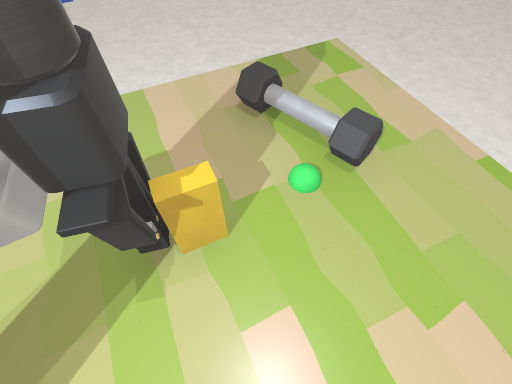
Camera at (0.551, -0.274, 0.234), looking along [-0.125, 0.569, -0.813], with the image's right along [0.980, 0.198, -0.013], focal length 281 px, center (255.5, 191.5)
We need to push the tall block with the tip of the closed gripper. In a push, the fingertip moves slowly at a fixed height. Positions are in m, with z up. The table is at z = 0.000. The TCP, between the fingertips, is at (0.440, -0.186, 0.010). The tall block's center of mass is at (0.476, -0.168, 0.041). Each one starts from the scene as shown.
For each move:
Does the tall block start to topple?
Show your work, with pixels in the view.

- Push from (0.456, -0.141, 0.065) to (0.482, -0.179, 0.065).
Center of mass: (194, 212)
Path: (175, 164) to (190, 209)
The push is 0.065 m up, and the edge of the base is 0.010 m past the center of mass.
Tipping takes table friction over about 0.2, and most tables have more.
Answer: Yes

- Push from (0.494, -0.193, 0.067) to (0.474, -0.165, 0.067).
Center of mass: (194, 212)
Path: (199, 227) to (185, 190)
The push is 0.067 m up, and the edge of the base is 0.010 m past the center of mass.
Tipping takes table friction over about 0.1, and most tables have more.
Answer: Yes
